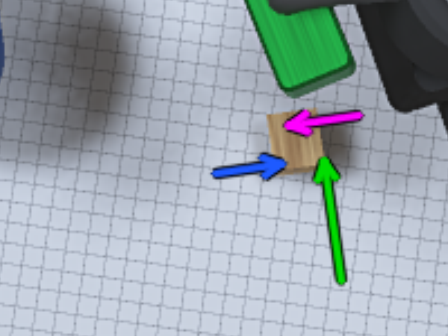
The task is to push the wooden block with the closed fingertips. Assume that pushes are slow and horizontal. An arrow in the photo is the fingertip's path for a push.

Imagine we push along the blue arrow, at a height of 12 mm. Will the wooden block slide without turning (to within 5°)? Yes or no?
No
